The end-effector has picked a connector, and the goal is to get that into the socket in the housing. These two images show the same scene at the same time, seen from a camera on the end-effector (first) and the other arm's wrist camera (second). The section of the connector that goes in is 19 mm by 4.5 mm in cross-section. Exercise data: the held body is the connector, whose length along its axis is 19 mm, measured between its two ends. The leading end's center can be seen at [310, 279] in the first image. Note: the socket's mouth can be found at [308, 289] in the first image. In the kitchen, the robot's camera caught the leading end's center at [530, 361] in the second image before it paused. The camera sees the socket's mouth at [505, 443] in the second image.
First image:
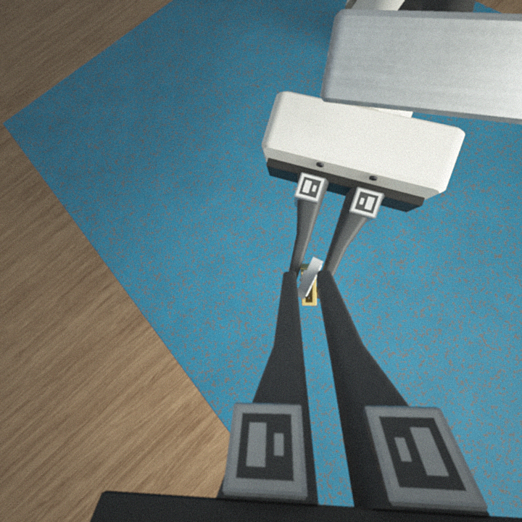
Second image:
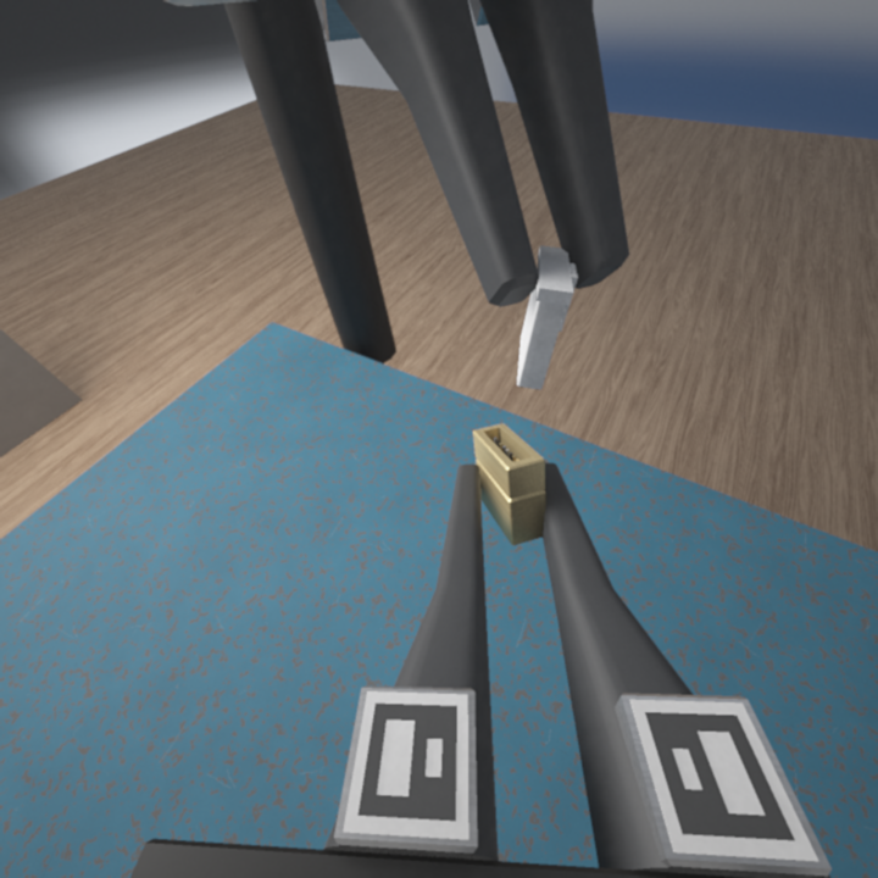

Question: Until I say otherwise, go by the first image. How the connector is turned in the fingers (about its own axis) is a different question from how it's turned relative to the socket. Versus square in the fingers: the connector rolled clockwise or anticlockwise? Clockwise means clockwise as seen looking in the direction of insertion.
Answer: Clockwise
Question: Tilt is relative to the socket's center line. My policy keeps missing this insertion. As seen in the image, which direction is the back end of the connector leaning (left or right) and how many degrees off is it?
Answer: Left, 3 degrees
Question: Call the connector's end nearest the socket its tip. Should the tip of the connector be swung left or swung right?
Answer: It should be swung left.
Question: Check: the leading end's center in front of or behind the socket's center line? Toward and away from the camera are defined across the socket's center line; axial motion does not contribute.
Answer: In front
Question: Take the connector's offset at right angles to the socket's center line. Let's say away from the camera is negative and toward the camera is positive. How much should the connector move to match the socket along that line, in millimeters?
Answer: -15 mm
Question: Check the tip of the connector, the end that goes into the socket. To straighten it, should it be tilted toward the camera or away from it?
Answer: Toward the camera
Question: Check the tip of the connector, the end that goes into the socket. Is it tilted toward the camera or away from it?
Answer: Away from it
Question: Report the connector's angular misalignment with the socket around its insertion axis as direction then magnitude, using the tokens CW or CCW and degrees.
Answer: CW 27
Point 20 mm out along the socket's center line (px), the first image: [310, 300]
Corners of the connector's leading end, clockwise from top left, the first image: [314, 262], [321, 266], [306, 296], [299, 292]
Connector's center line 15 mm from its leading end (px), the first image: [309, 278]
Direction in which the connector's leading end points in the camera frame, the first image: [0.25, 0.11, 0.96]
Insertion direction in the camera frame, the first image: [0.14, -0.23, 0.96]
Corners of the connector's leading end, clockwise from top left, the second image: [521, 337], [541, 340], [541, 391], [516, 387]
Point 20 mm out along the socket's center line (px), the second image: [500, 368]
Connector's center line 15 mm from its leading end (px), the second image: [549, 287]
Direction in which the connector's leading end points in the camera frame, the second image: [-0.06, 0.73, 0.68]
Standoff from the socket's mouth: 25 mm
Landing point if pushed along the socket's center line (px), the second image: [533, 469]
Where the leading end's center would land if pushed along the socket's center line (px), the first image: [308, 267]
